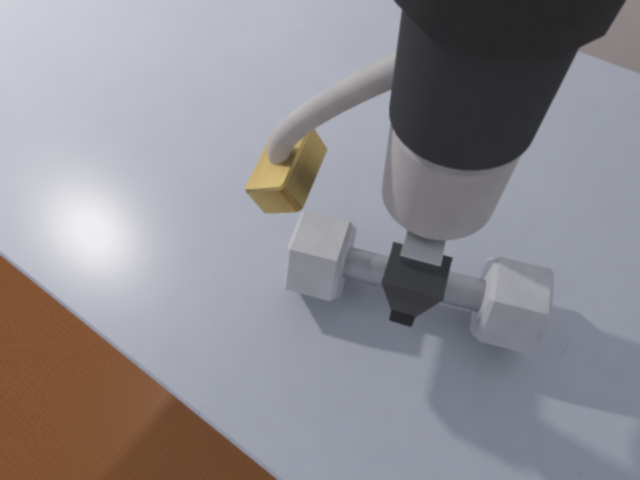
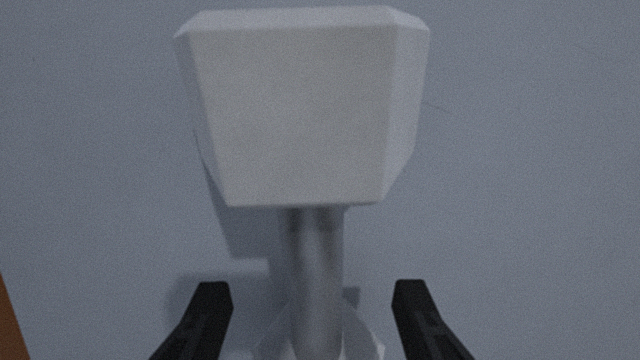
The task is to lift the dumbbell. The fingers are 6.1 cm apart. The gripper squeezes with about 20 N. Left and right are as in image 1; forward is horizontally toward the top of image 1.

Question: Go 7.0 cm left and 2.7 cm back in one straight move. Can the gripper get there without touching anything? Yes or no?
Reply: No
